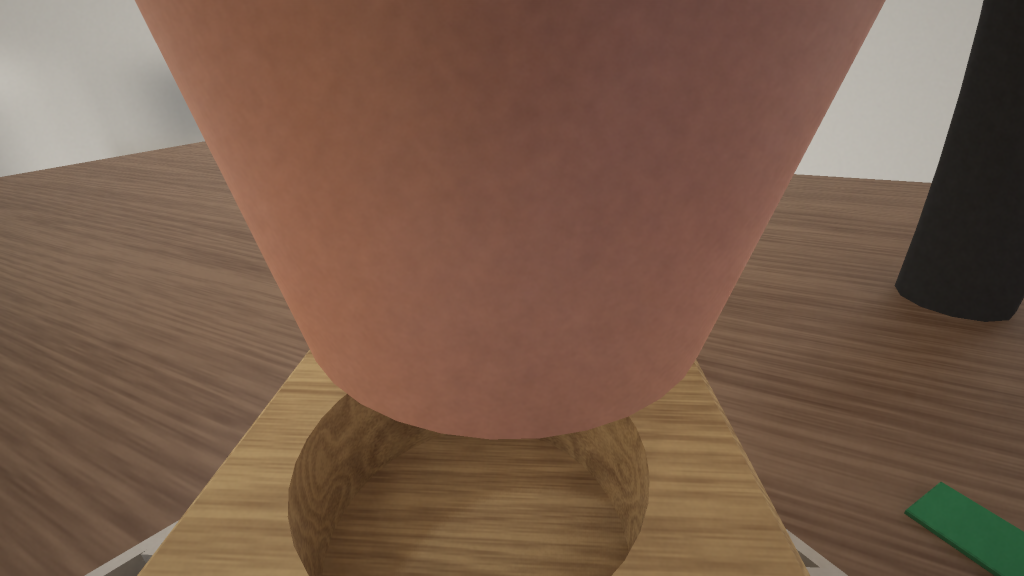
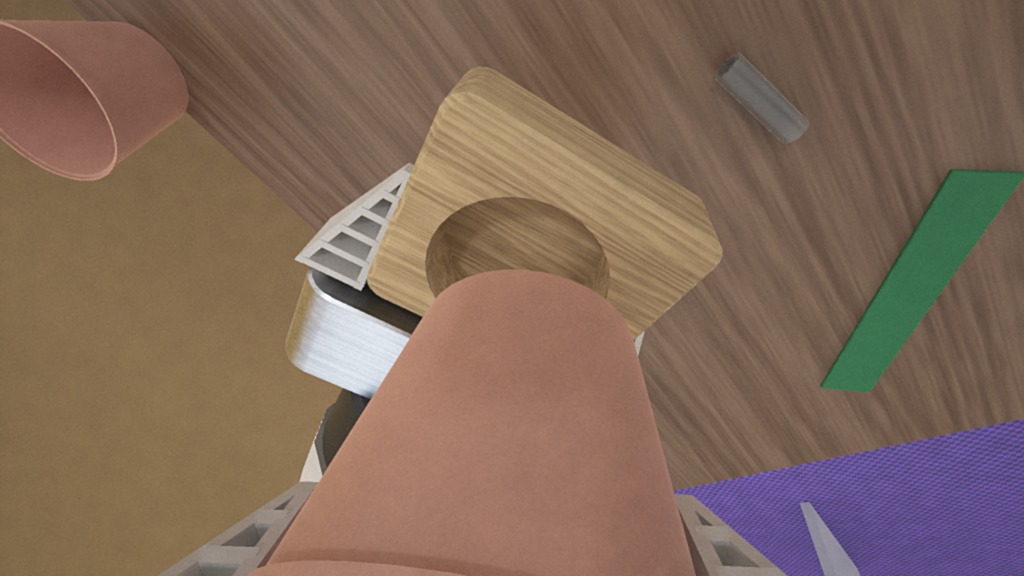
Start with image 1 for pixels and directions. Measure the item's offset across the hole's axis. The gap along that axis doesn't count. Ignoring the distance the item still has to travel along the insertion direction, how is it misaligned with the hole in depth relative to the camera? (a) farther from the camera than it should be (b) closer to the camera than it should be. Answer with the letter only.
a
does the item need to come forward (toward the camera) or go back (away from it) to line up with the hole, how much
forward, 3 mm
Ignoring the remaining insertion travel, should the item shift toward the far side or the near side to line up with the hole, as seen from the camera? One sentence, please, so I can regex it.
It should shift toward the near side.
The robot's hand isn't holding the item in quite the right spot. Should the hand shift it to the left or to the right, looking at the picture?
It should shift it to the left.
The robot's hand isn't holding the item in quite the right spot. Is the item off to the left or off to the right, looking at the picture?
It's off to the right.
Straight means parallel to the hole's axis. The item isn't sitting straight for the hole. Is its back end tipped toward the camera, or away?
Toward
